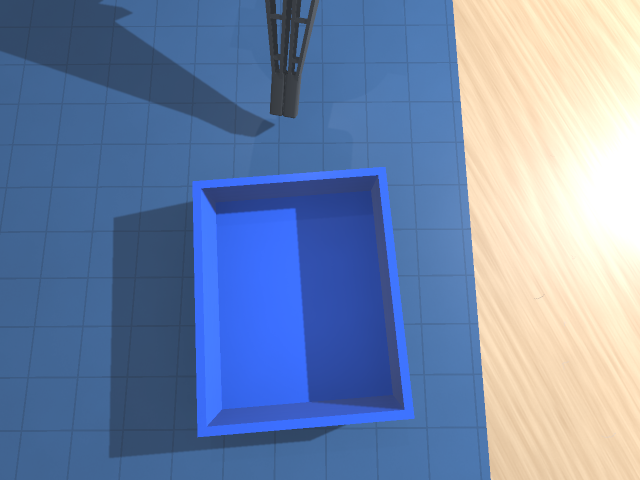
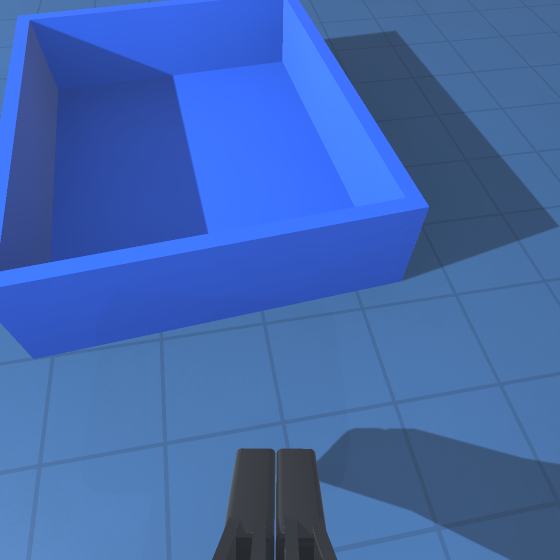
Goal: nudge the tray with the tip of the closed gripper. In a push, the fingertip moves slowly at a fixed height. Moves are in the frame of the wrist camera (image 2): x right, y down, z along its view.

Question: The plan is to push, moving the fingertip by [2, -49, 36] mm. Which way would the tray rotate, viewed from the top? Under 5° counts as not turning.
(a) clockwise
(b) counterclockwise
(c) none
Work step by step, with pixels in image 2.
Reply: The push goes from [275, 469] to [284, 230].
In image 2, it goes mostly up.
The center of mass is at [191, 147].
The push's line passes right of the center of mass.
Pushing up, right of the center of mass, turns it counterclockwise.
Answer: b
